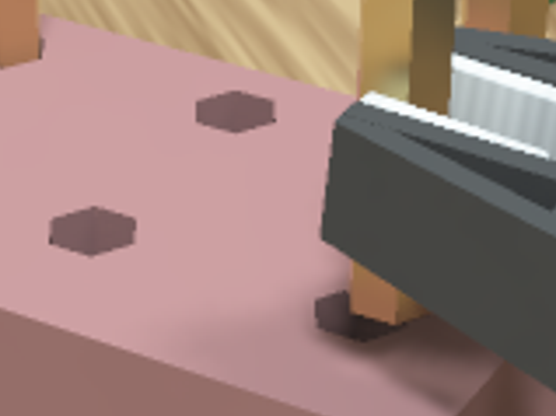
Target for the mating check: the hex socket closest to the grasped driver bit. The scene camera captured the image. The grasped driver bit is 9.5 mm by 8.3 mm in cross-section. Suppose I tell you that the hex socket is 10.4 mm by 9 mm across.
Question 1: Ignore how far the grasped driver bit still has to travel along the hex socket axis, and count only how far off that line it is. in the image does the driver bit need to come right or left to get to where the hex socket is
left
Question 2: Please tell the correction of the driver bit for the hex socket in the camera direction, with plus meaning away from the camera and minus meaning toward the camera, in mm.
+2.0 mm
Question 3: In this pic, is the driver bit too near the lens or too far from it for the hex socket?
Too near
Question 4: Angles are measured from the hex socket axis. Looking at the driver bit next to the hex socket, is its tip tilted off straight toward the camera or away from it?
Its tip is tilted off toward the camera.
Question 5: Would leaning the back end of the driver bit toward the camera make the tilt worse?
No
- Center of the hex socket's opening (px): [360, 313]
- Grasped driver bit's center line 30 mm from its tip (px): [406, 23]
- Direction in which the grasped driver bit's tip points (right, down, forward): [0.03, 0.84, 0.55]
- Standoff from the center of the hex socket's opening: 2.6 mm
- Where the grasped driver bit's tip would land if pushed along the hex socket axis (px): [390, 326]
